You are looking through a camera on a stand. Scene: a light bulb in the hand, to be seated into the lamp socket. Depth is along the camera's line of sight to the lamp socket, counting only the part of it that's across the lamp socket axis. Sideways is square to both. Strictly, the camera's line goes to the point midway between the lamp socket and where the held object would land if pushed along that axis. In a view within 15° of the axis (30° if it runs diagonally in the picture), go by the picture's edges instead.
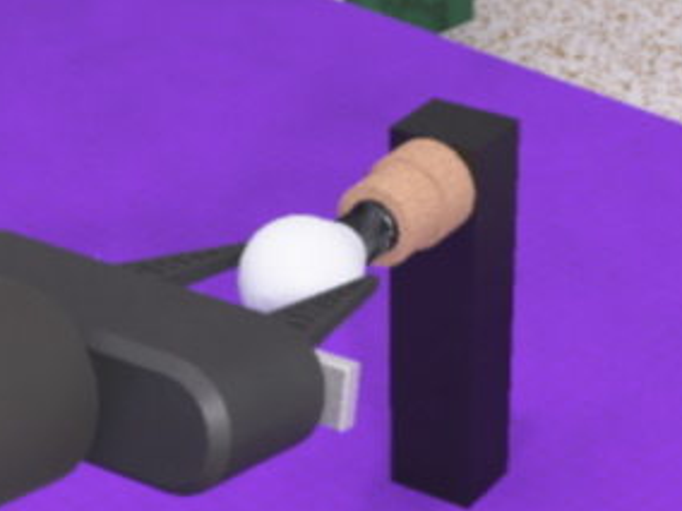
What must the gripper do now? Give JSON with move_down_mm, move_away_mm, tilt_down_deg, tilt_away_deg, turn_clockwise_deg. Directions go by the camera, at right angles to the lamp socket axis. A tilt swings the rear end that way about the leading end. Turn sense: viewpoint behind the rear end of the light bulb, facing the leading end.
{"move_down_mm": -0.3, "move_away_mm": 0.1, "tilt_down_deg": 1, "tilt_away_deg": 1, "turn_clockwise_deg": 0}
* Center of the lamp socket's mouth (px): (374, 226)
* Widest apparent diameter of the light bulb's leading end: 51 px
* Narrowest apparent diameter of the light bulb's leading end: 38 px
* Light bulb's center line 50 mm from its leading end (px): (277, 294)
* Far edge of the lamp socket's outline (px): (356, 238)
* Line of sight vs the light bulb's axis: 41.4 degrees
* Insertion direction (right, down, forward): [0.54, -0.45, 0.71]
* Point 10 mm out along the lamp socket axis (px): (356, 239)
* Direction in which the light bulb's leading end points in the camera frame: [0.54, -0.43, 0.72]
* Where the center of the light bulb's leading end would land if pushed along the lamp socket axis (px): (375, 226)
